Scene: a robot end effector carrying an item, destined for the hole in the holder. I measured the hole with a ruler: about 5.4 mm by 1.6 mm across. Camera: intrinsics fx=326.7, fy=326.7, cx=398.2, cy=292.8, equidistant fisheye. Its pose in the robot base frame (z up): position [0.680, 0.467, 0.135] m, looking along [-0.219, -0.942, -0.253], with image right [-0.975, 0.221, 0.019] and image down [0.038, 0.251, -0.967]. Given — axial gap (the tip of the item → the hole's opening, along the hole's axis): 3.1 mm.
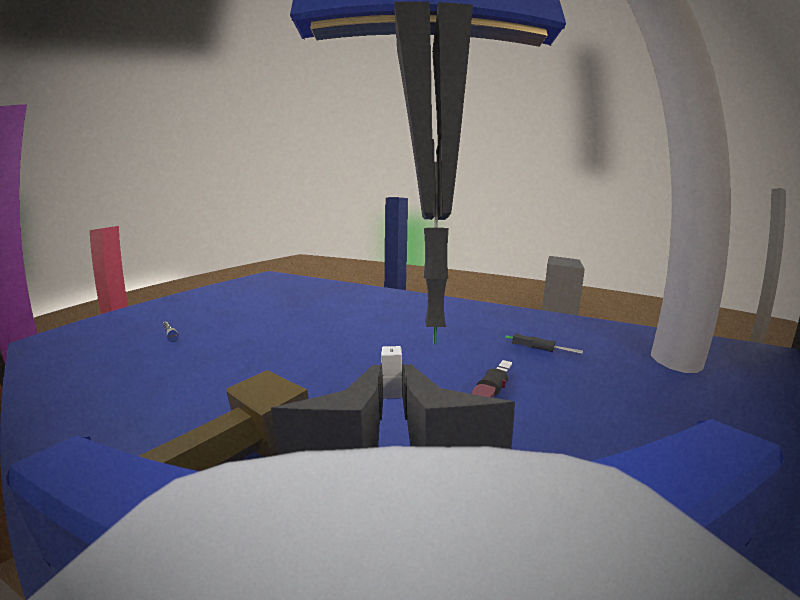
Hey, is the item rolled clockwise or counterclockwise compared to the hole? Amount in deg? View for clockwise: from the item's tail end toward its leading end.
Unclear from this view: somewhere between 13 degrees clockwise and 31 degrees counterclockwise. A closer look or another angle would help.
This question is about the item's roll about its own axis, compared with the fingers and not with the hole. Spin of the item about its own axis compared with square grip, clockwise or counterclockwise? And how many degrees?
Unclear from this view: somewhere between 34 degrees clockwise and 11 degrees counterclockwise. A closer look or another angle would help.
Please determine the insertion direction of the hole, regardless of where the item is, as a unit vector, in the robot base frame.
[-0.01, 0.12, -0.99]
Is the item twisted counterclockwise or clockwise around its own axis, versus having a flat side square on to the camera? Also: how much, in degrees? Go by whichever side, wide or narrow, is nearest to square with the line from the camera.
Hard to tell from this view: probably between 11 degrees clockwise and 33 degrees counterclockwise. I'd look again from closer, or from another side.
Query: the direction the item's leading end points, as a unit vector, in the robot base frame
[0.01, 0.13, -0.99]
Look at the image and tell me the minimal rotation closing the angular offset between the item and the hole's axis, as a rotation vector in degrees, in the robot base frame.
[0, 1, 0]
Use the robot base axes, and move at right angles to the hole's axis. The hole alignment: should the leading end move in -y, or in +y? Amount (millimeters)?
-y, 4.6 mm
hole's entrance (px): x=391, y=350
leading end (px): x=434, y=343
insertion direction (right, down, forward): [0.02, 0.99, 0.14]
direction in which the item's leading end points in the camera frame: [0.00, 0.99, 0.13]
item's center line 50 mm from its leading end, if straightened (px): x=434, y=238
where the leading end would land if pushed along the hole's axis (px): x=434, y=349
